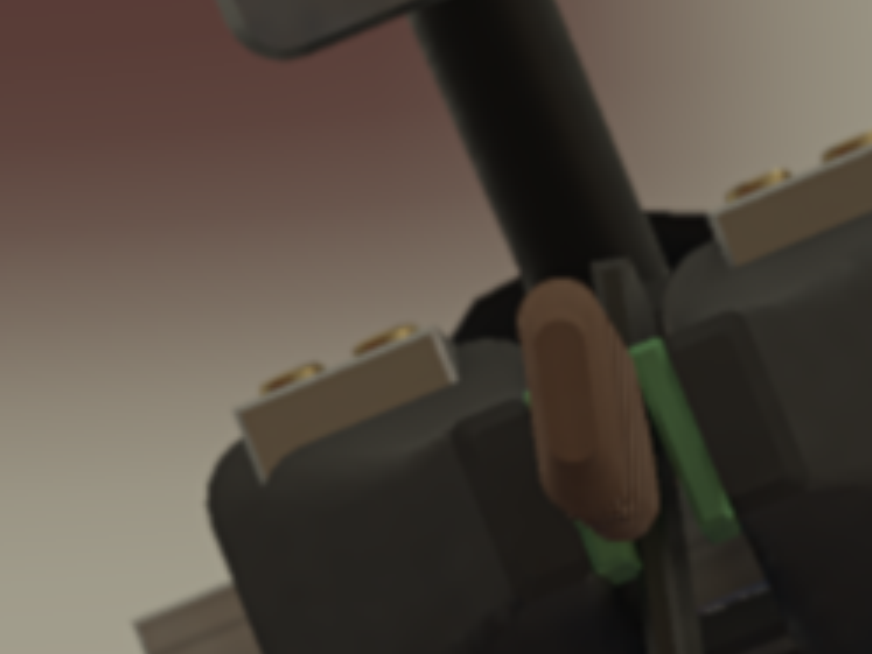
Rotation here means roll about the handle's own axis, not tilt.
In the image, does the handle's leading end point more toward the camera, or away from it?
toward
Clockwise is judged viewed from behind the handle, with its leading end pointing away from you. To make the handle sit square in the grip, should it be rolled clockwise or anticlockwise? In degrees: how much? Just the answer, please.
clockwise, 13.9°
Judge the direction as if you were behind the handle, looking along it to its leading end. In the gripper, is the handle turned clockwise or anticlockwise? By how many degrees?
anticlockwise, 13.9°
